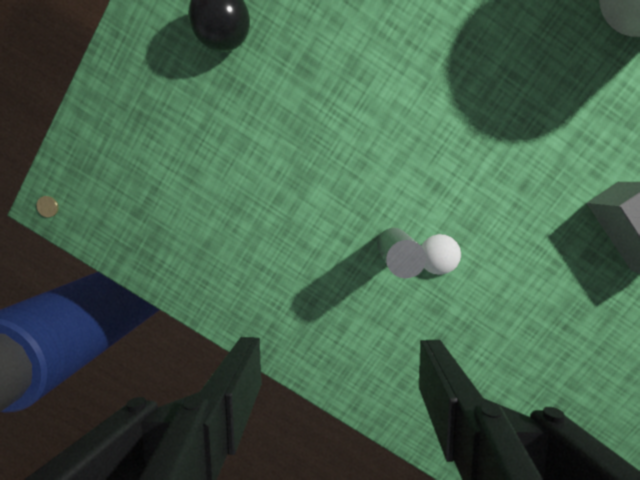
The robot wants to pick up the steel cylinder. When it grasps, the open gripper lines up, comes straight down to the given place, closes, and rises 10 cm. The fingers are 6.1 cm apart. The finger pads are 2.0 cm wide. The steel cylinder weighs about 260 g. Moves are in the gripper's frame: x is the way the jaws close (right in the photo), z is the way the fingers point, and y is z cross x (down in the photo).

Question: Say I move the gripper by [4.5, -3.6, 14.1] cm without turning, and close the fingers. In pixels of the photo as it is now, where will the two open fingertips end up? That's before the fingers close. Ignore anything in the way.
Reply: [358, 224] and [442, 224]

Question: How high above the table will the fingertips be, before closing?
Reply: 3.2 cm

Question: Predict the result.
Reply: It slips out as the fingers close.

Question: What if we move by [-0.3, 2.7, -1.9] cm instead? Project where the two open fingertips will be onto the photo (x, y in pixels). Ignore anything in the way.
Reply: [245, 457] and [420, 463]

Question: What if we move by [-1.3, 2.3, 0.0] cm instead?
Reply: [231, 413] and [384, 417]

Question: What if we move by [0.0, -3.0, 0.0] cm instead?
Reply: [258, 286] and [422, 287]

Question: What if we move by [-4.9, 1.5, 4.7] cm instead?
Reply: [188, 342] and [303, 343]

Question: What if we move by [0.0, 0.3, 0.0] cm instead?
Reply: [261, 368] and [418, 371]

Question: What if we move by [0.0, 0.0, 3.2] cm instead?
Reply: [274, 328] and [404, 329]

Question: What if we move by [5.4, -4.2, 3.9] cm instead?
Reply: [389, 238] and [523, 238]

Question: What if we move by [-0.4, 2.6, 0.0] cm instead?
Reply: [253, 420] and [406, 424]
